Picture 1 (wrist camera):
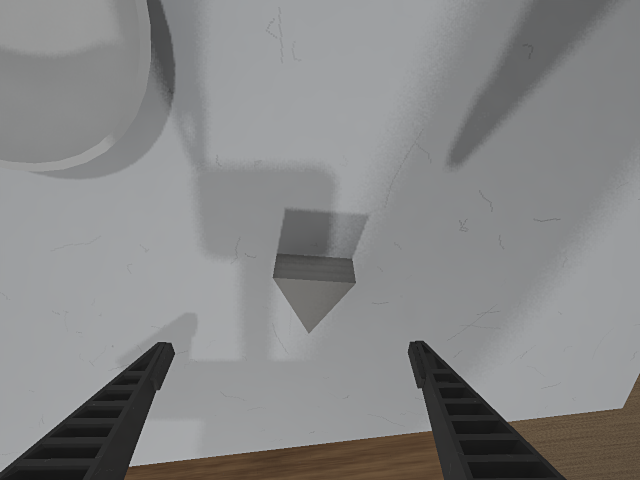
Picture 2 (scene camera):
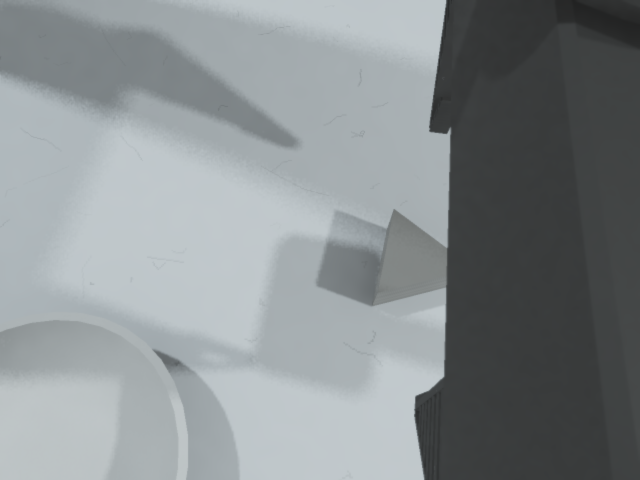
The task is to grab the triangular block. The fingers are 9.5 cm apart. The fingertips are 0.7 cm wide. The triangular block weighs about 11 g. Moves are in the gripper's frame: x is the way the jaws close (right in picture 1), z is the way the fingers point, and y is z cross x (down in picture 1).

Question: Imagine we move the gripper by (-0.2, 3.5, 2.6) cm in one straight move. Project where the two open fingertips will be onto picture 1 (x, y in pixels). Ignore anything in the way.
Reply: (202, 352) and (383, 351)

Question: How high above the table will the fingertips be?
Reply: 2.0 cm

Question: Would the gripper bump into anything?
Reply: No
